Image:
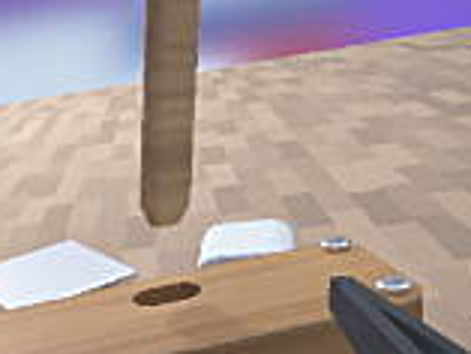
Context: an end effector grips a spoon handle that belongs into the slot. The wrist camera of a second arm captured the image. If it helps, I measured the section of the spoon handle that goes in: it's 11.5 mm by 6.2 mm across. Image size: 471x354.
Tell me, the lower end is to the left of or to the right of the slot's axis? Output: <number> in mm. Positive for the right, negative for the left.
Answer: +2
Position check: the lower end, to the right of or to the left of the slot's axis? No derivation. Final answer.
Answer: Right
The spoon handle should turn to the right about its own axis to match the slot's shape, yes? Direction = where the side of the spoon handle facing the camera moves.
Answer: No
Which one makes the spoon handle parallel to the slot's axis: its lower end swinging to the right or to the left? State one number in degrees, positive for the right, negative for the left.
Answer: +10
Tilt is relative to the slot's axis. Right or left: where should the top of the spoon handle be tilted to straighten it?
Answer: left
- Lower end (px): (164, 223)
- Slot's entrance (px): (166, 294)
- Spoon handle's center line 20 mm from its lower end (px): (168, 126)
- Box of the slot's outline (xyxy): [132, 282, 201, 306]
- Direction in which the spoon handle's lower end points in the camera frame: [-0.01, 0.95, 0.31]
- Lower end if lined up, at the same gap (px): (155, 224)
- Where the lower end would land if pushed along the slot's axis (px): (174, 293)
